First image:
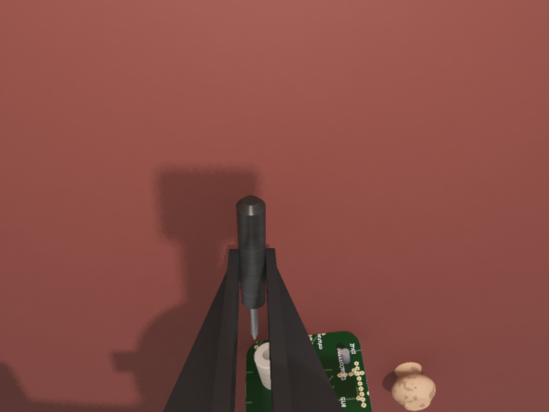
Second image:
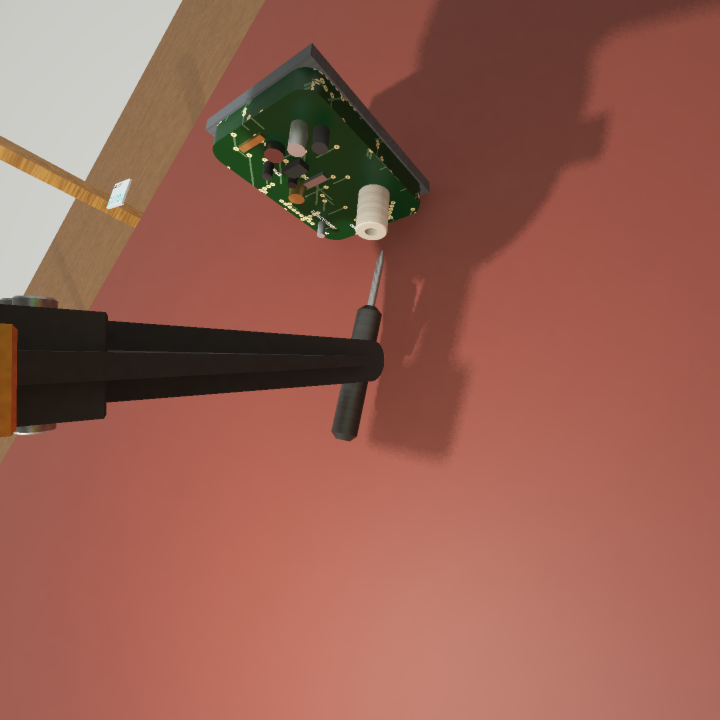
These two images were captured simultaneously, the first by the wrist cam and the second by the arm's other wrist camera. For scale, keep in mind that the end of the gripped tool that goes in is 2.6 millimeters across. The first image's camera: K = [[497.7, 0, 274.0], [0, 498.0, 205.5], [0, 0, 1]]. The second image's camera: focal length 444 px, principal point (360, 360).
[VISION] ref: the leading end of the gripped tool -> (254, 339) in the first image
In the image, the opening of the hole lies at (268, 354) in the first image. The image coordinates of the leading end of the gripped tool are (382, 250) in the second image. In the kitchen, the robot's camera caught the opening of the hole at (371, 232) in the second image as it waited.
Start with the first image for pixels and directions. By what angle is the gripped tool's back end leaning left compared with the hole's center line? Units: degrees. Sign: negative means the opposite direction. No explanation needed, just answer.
-9
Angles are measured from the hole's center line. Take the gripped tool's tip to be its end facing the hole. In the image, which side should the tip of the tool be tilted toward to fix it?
Right
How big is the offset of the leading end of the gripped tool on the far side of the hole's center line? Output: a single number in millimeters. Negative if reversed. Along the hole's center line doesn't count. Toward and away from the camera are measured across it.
3
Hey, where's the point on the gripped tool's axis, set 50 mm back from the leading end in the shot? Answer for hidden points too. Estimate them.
(251, 244)
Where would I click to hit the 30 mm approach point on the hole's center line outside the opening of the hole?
(254, 305)
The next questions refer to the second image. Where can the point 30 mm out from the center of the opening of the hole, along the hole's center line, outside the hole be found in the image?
(365, 308)
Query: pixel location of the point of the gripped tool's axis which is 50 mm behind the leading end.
(353, 387)
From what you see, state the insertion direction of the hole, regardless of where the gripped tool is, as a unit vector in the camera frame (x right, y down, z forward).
[0.07, -0.96, 0.29]
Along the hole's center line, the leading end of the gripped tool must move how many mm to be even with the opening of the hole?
8 mm
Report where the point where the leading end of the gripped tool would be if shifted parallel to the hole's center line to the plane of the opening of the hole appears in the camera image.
(383, 231)
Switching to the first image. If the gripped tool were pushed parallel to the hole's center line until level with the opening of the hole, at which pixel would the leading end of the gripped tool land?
(258, 351)
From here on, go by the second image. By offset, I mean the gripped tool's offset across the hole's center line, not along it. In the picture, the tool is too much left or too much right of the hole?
Too much right
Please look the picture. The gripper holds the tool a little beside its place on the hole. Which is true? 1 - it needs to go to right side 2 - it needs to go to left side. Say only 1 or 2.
2
